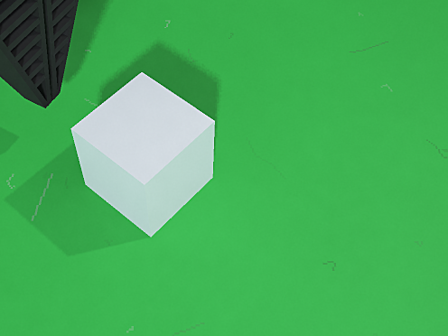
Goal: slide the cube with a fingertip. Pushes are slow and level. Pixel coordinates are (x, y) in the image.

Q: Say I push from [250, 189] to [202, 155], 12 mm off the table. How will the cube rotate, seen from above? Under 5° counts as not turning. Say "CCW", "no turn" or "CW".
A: CCW
